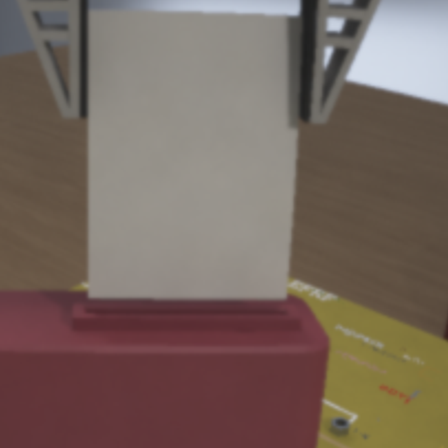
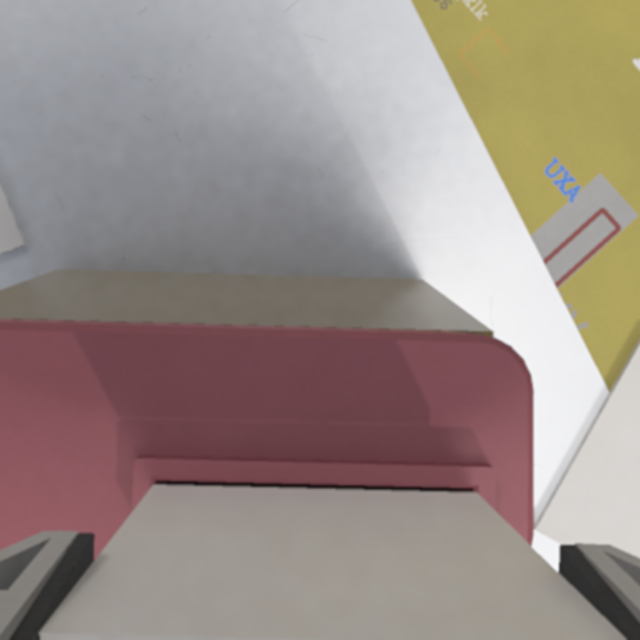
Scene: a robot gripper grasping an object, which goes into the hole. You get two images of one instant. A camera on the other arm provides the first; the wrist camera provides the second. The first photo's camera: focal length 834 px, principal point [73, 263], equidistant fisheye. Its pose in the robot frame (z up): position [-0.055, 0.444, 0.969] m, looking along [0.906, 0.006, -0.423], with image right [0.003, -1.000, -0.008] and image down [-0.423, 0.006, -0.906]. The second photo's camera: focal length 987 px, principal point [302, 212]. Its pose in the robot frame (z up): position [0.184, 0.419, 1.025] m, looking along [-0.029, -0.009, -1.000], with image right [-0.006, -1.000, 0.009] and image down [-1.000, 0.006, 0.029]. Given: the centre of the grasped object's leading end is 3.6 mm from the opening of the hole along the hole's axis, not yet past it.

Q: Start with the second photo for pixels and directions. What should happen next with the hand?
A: It's lined up and straight, so push it straight in.
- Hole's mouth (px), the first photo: [187, 311]
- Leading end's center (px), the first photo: [187, 297]
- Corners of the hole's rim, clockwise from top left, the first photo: [86, 308], [284, 309], [286, 313], [86, 312]
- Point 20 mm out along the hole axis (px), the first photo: [190, 236]
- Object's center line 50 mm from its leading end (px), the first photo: [194, 102]
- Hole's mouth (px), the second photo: [314, 495]
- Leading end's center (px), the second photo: [315, 497]
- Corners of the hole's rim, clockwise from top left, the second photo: [154, 480], [474, 488], [474, 510], [153, 502]
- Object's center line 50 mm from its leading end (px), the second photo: [327, 585]
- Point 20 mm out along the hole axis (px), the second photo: [317, 521]
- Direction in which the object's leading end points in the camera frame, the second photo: [-0.01, 0.10, 1.00]
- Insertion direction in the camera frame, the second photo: [-0.01, 0.10, 0.99]
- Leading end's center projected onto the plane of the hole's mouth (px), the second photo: [314, 493]
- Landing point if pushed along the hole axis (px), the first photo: [187, 310]
